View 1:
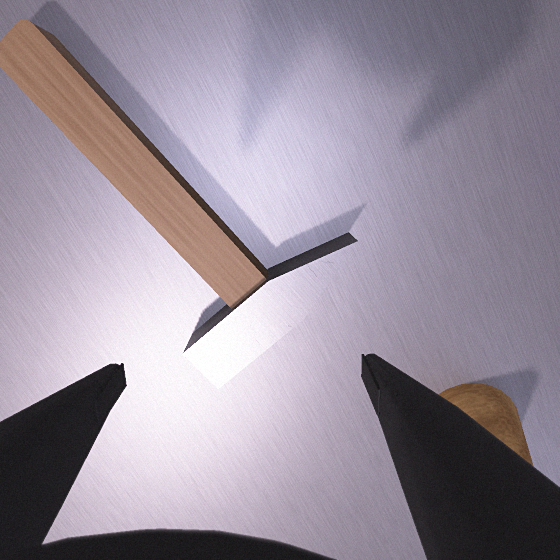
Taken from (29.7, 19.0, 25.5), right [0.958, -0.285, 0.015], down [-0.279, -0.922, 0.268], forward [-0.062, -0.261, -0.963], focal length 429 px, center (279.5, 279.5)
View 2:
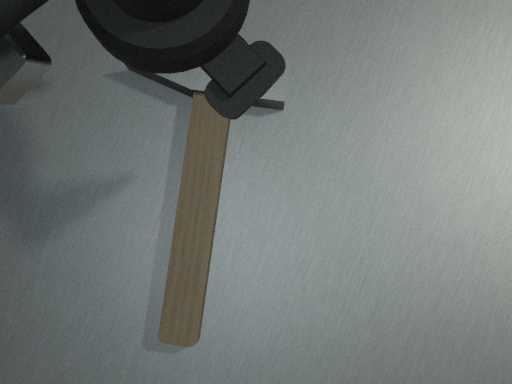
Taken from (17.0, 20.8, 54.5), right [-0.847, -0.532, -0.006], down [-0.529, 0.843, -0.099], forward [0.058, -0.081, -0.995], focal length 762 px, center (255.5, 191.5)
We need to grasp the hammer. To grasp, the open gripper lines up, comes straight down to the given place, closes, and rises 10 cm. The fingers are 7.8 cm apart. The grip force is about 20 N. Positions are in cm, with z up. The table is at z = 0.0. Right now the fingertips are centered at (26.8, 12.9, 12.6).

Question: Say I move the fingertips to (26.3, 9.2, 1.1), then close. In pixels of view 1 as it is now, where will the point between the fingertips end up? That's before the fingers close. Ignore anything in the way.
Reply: (266, 336)

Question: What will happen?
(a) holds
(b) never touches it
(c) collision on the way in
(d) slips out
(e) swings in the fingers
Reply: c
